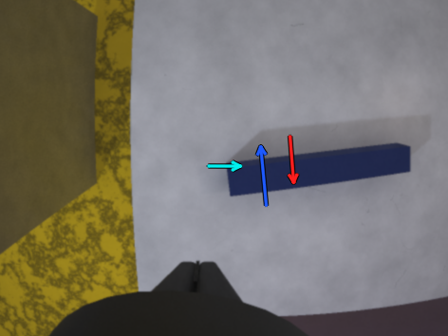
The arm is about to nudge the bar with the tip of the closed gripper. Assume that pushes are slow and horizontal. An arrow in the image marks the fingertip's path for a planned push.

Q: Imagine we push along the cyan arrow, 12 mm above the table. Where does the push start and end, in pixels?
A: From (208, 166) to (240, 166)

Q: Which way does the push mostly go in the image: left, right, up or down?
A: right

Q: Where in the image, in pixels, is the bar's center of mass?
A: (322, 167)

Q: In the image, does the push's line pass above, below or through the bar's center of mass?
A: Through it

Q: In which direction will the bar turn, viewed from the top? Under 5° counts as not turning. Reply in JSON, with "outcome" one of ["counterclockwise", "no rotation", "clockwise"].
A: {"outcome": "no rotation"}
